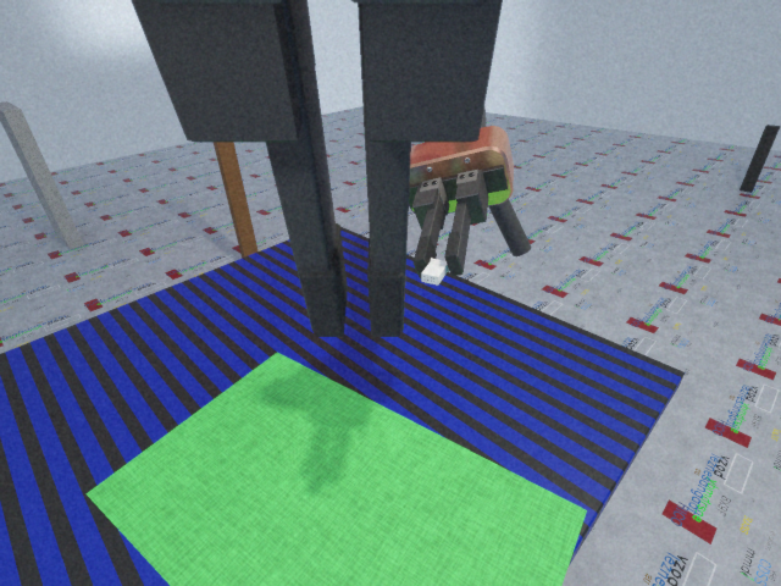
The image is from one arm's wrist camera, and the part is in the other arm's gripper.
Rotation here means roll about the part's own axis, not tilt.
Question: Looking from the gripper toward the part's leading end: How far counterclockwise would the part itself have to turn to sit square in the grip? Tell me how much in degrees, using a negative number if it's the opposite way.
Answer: -15
